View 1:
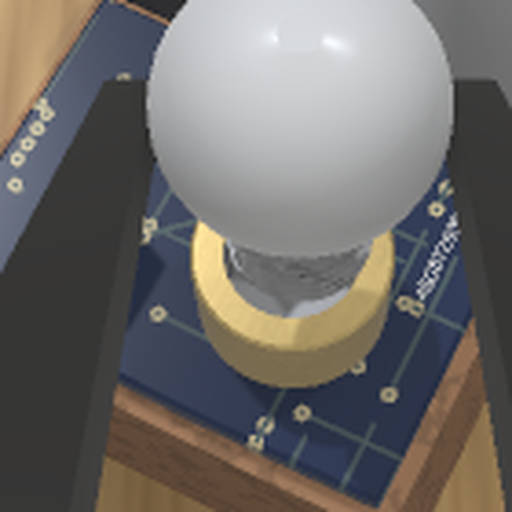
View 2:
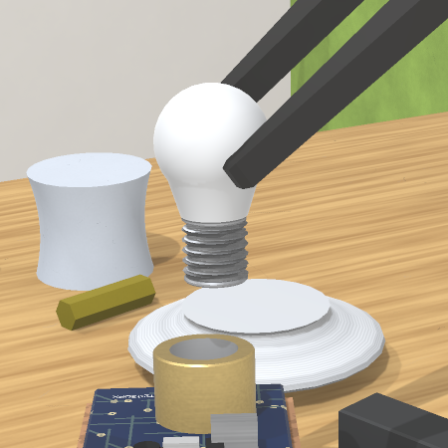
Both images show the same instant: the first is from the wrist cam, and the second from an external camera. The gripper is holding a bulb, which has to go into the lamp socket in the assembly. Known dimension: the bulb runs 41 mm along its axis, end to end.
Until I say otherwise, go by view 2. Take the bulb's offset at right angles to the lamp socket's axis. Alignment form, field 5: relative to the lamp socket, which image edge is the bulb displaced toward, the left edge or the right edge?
Right edge

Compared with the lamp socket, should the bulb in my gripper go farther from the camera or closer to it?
It should go closer to the camera.

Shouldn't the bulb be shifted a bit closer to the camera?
Yes

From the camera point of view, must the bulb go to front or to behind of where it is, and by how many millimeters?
To front, 2 mm
